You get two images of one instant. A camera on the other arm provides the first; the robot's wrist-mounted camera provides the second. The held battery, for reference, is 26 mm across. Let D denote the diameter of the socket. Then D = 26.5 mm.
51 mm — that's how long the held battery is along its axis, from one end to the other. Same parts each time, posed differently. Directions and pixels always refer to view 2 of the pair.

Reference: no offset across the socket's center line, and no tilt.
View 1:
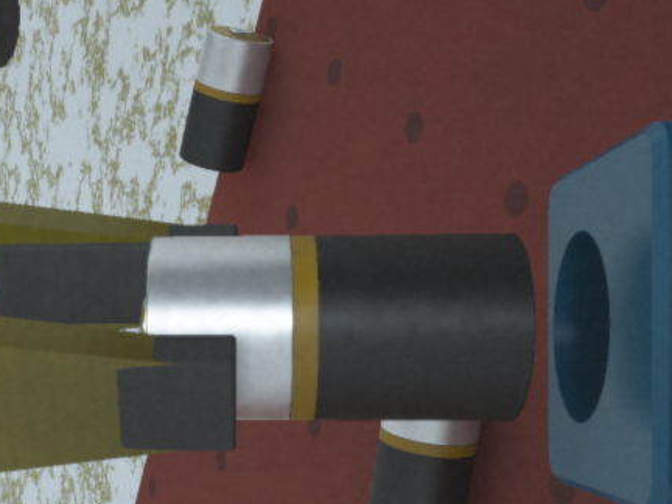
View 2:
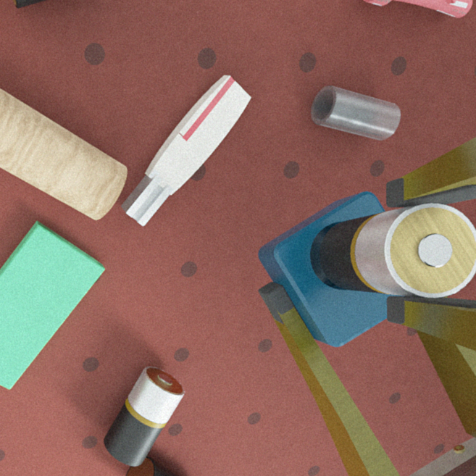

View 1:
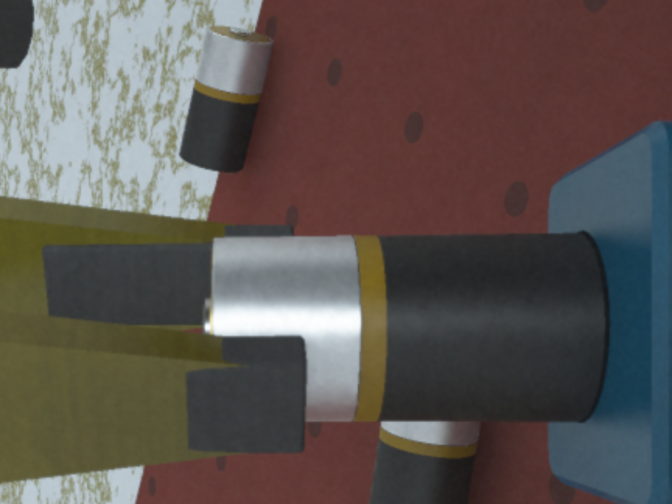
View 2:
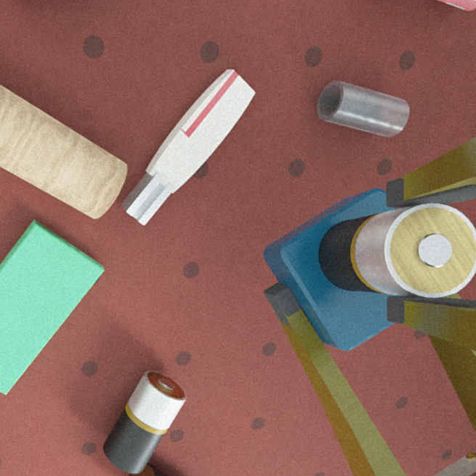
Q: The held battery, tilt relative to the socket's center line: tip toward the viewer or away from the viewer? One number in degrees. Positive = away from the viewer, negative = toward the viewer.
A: 0
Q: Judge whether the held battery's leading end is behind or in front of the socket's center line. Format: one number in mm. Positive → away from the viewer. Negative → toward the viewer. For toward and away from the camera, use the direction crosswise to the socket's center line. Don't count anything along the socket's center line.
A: -0.1
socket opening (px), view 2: [354, 255]

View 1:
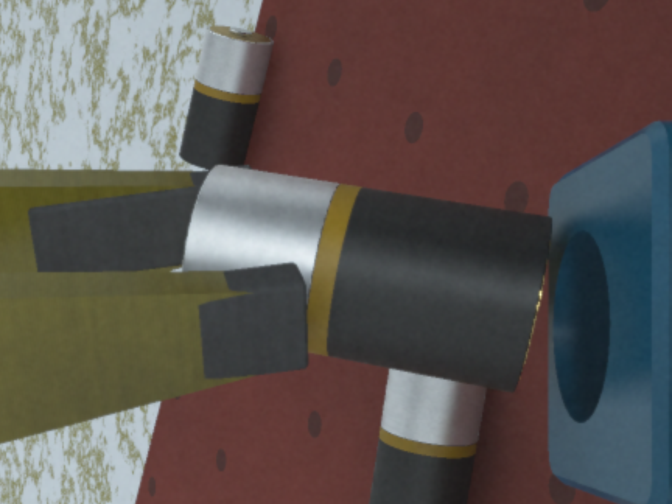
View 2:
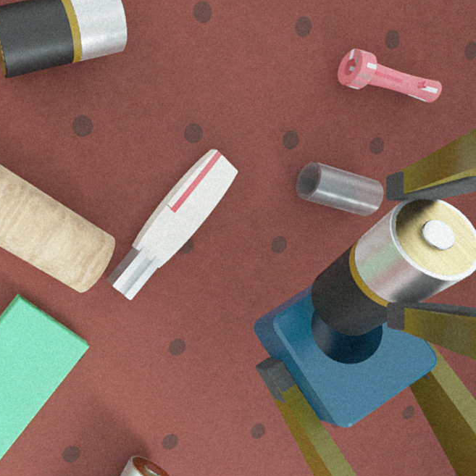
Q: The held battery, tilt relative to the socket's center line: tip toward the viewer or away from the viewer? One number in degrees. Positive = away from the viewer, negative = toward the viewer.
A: -7
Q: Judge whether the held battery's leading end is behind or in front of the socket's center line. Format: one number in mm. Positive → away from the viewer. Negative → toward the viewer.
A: -0.1
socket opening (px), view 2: [347, 327]

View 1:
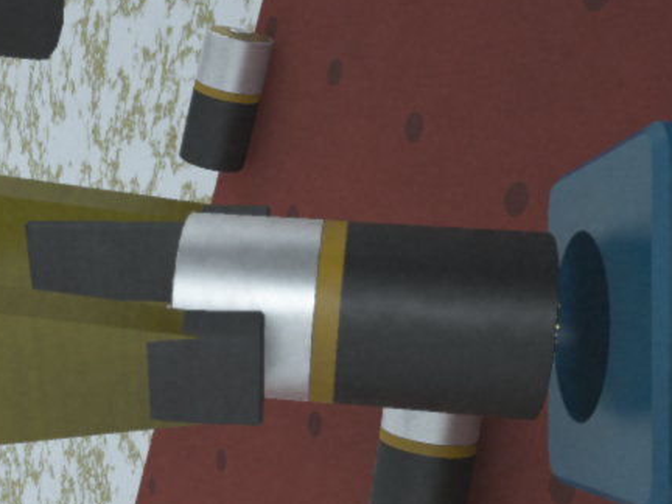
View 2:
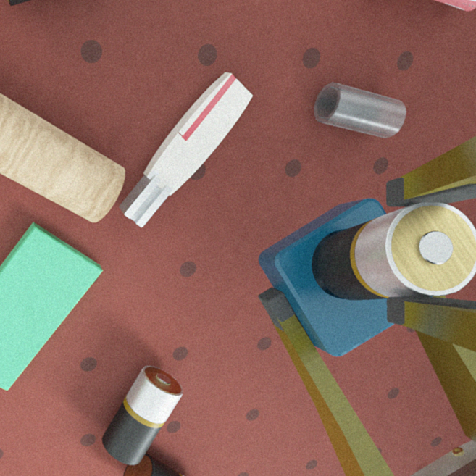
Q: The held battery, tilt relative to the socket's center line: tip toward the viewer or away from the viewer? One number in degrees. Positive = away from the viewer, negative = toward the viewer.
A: -1
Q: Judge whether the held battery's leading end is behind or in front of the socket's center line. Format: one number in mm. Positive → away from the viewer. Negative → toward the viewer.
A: 0.1
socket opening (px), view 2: [346, 264]
